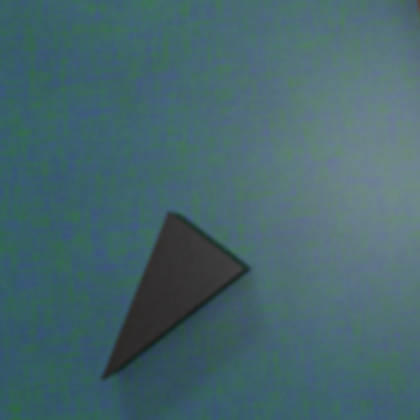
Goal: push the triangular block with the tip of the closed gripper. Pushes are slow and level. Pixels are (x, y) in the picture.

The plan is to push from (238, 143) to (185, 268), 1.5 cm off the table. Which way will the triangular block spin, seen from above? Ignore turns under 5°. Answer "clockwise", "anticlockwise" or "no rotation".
no rotation
